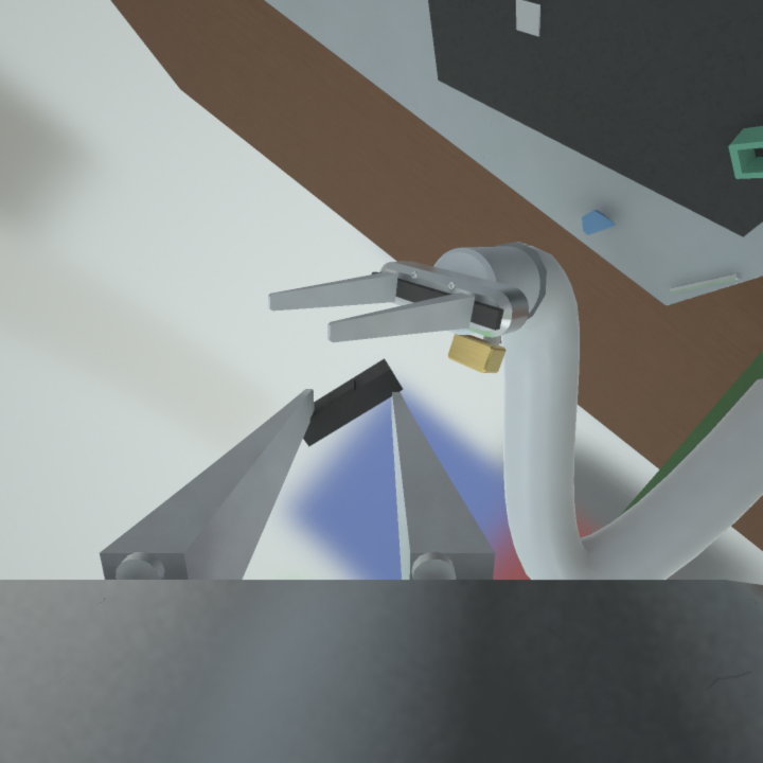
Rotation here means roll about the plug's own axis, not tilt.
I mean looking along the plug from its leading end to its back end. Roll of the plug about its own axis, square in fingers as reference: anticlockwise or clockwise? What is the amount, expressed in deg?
Clockwise, 32 degrees
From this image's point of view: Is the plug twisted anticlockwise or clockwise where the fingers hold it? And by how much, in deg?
Anticlockwise, 32 degrees
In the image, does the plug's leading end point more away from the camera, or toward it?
Away
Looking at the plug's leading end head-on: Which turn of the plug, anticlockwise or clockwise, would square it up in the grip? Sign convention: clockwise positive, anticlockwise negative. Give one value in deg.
-32
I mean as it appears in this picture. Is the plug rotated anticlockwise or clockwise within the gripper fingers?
Anticlockwise
